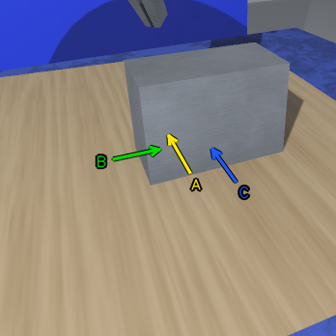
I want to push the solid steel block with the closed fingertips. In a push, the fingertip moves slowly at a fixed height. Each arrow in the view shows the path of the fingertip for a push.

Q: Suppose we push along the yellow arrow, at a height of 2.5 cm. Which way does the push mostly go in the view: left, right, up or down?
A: up

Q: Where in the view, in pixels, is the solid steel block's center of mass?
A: (207, 108)

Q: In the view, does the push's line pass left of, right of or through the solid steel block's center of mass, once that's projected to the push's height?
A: Left of it

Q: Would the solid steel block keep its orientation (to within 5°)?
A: No.
